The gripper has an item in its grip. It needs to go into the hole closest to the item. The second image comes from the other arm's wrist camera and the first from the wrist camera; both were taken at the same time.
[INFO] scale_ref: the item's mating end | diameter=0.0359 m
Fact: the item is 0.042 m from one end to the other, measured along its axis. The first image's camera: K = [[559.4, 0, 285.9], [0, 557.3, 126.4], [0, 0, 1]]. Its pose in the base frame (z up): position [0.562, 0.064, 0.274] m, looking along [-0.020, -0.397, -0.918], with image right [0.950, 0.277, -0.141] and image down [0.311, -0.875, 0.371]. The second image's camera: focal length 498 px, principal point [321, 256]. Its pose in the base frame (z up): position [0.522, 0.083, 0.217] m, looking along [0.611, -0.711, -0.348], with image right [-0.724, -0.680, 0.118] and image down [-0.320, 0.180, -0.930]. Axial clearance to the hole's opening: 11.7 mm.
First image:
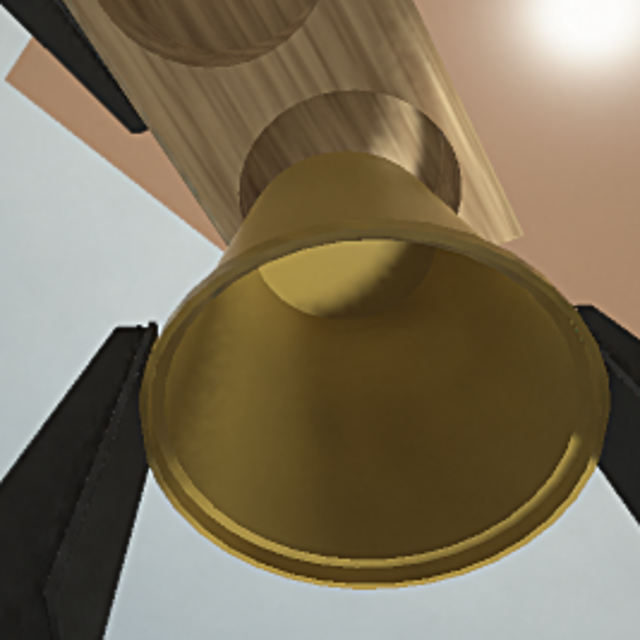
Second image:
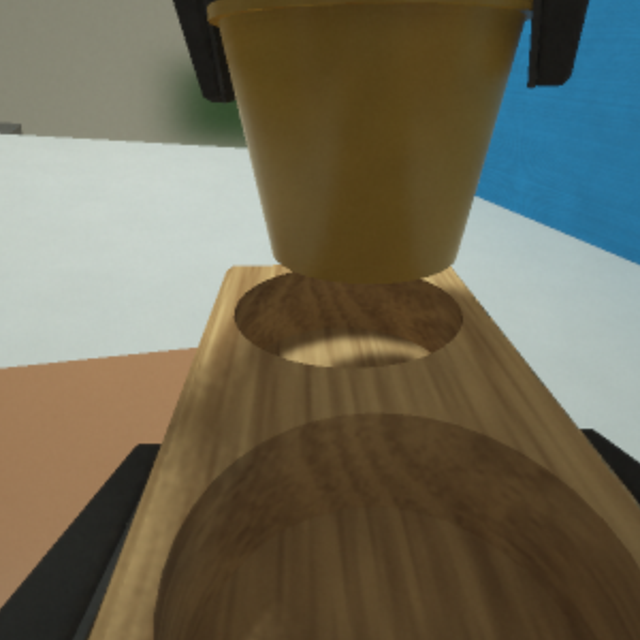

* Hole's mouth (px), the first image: [349, 196]
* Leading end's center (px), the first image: [343, 240]
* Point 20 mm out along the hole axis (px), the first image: [359, 249]
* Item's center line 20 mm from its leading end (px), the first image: [353, 308]
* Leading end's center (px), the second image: [363, 248]
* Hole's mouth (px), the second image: [347, 306]
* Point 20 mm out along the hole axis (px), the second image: [348, 210]
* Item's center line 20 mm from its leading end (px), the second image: [365, 145]
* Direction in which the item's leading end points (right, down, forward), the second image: [0.01, 0.94, 0.34]
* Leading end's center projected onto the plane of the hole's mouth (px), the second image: [362, 301]
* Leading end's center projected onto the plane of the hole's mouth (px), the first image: [339, 210]
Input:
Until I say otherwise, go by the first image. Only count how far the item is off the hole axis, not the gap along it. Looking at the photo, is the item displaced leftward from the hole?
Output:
Yes
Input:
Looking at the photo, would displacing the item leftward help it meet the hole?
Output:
No
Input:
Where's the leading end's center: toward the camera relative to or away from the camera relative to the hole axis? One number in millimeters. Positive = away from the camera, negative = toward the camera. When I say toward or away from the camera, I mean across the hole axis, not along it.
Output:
+2.9
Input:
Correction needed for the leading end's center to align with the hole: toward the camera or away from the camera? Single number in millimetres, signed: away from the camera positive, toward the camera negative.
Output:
-2.9
